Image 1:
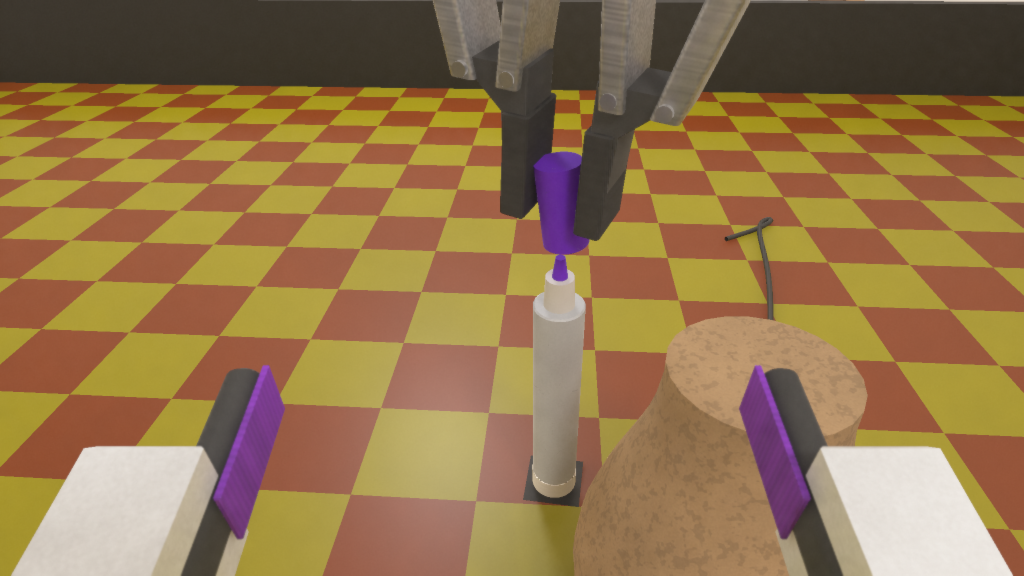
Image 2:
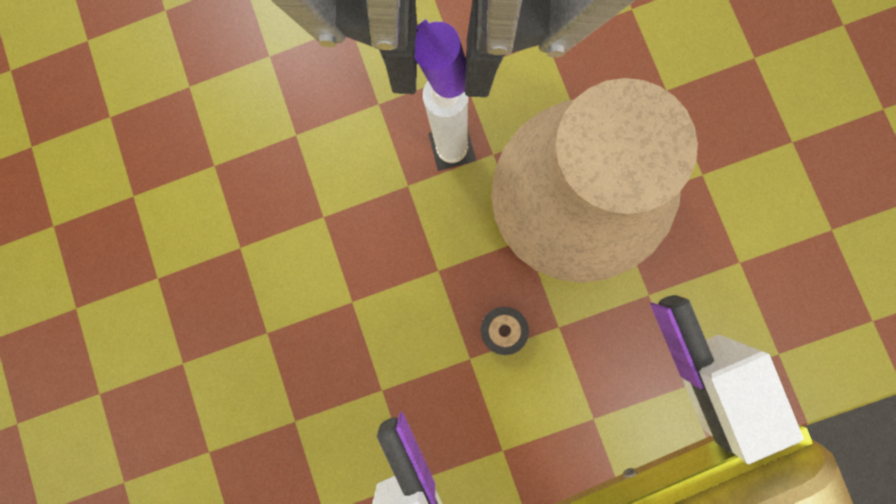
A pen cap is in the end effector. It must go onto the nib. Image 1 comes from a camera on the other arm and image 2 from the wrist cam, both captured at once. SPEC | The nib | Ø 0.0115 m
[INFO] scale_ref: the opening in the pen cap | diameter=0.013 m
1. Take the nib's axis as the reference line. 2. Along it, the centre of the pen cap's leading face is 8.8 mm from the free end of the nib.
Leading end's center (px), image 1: [566, 242]
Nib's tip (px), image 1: [560, 257]
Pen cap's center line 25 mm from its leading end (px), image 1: [559, 173]
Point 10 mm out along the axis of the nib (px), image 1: [561, 232]
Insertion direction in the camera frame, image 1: [0.02, 0.80, 0.60]
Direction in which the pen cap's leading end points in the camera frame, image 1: [0.13, 0.82, 0.56]
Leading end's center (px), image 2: [450, 78]
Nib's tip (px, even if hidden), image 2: [443, 77]
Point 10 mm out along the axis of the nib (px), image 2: [441, 67]
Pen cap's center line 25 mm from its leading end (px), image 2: [438, 50]
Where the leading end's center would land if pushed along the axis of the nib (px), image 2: [451, 86]
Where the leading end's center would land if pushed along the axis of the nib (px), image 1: [565, 264]
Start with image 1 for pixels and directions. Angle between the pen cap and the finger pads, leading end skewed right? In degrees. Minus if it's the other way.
11
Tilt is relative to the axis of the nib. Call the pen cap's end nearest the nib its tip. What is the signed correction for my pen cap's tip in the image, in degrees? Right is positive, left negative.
-7°
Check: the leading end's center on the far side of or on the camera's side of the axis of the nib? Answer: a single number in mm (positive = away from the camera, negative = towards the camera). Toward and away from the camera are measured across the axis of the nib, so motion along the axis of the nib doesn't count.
-4
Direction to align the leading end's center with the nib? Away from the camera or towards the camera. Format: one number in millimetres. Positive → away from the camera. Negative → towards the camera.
4
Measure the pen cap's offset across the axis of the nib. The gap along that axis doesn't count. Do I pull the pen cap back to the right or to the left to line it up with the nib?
left
